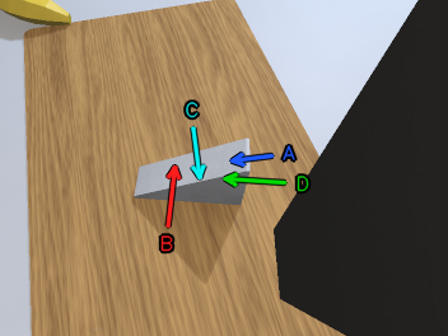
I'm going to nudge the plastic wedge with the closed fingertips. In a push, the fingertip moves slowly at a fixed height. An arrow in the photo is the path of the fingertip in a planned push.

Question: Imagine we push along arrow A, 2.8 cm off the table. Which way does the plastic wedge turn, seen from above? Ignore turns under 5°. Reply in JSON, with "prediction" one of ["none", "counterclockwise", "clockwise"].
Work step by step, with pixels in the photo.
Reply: The push goes from [272, 155] to [232, 160].
In the photo, it goes mostly left.
The center of mass is at [204, 176]. Projected to the push's height, it's at [205, 167].
The push's line passes through the center of mass.
Pushing left, through the center of mass, slides it with almost no turn.
Answer: {"prediction": "none"}
